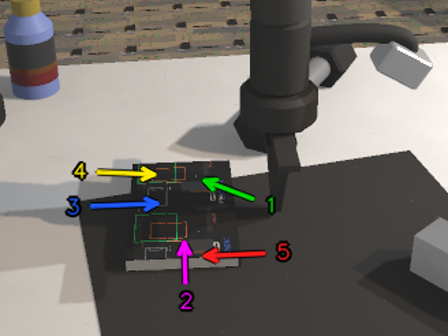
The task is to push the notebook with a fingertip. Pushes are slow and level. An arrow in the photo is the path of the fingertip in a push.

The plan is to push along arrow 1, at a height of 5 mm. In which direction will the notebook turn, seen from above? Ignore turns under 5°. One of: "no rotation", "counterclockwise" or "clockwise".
counterclockwise

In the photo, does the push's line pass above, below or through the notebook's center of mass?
Above it

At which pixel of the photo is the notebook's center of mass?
[182, 211]

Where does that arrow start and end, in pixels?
From [252, 198] to [204, 180]
